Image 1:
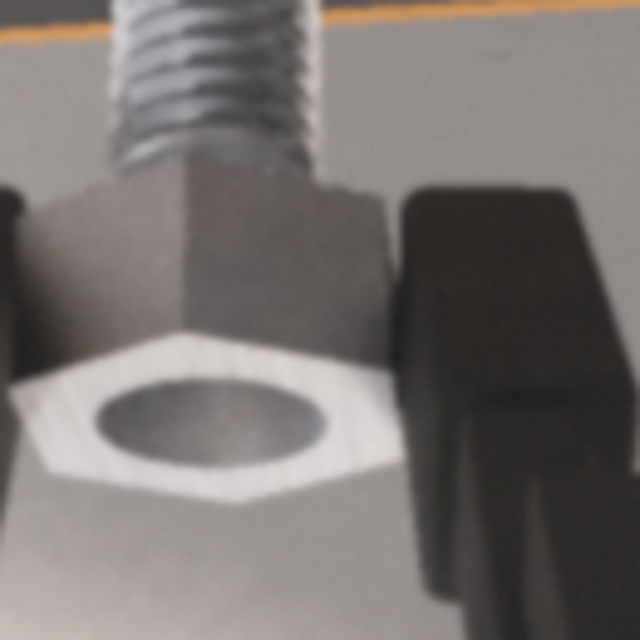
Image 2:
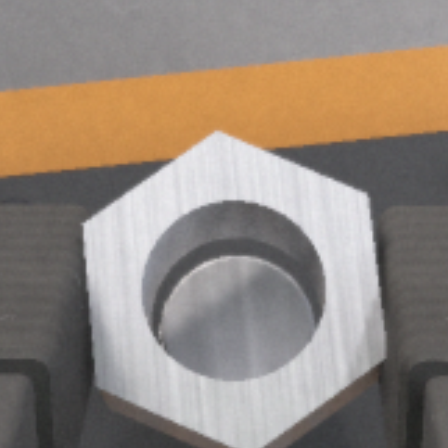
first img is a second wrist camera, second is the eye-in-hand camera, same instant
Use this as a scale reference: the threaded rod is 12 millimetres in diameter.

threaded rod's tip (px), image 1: (214, 191)
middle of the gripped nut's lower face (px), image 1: (213, 251)
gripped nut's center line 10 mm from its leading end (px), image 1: (211, 421)
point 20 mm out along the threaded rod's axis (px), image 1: (209, 534)
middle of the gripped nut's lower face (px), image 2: (236, 319)
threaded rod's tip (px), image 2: (237, 329)
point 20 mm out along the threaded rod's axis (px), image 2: (231, 269)
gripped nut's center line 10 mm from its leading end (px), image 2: (233, 290)
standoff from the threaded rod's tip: 4 mm
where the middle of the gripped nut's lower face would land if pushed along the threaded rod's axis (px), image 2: (237, 329)
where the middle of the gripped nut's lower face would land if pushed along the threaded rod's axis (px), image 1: (214, 191)
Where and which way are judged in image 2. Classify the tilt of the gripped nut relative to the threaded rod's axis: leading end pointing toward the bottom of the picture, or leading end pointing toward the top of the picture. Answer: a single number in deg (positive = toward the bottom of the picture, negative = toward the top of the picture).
0
